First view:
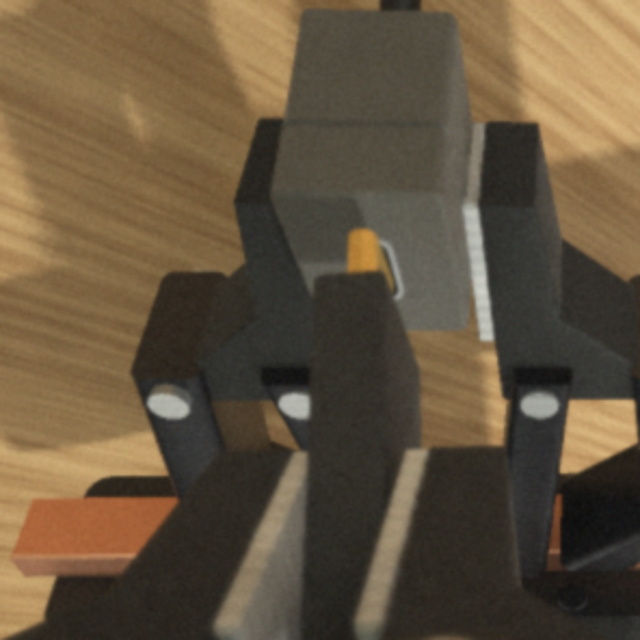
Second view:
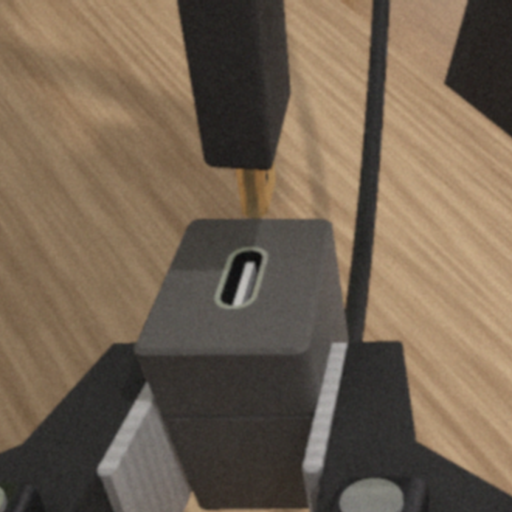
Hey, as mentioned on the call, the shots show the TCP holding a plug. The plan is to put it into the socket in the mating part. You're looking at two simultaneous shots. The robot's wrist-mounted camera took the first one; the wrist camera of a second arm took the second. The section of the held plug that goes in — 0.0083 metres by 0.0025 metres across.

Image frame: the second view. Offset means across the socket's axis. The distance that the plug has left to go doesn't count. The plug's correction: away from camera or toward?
Toward the camera.
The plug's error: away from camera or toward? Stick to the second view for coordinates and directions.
Away from the camera.
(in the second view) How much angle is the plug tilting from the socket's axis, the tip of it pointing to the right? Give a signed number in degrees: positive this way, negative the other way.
-4
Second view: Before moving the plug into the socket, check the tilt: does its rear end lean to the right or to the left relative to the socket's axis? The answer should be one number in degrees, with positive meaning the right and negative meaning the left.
4
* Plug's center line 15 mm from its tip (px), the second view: [241, 41]
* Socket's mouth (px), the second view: [242, 277]
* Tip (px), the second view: [259, 196]
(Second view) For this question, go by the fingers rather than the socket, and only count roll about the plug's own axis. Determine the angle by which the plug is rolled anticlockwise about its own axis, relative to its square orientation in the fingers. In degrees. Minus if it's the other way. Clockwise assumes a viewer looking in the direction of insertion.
0
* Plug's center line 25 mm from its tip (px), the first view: [369, 512]
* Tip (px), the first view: [371, 258]
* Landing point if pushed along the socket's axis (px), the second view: [267, 234]
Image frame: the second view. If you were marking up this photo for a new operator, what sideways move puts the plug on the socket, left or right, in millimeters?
Left, 3.3 mm
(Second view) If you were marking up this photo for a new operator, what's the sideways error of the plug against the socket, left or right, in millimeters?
Right, 3.3 mm
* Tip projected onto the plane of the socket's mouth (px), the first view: [375, 219]
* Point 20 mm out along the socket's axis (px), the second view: [189, 68]
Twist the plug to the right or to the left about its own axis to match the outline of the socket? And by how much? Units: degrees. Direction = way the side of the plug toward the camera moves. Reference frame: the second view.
Left, 2°
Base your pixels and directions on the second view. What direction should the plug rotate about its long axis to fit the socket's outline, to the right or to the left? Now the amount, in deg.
Left, 2°
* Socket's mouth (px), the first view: [377, 270]
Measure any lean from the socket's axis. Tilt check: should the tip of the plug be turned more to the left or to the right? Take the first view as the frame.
right
